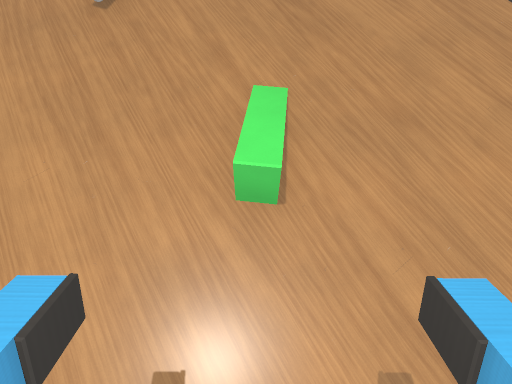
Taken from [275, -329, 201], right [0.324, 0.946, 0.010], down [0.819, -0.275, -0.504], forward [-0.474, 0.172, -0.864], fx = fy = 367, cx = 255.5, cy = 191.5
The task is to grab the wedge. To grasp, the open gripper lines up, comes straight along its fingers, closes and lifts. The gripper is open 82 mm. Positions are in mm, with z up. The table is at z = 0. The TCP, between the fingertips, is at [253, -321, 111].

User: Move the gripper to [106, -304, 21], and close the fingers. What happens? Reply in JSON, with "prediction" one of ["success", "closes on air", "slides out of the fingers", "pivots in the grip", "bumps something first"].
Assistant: {"prediction": "bumps something first"}

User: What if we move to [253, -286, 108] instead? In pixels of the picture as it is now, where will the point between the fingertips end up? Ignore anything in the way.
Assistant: [378, 256]
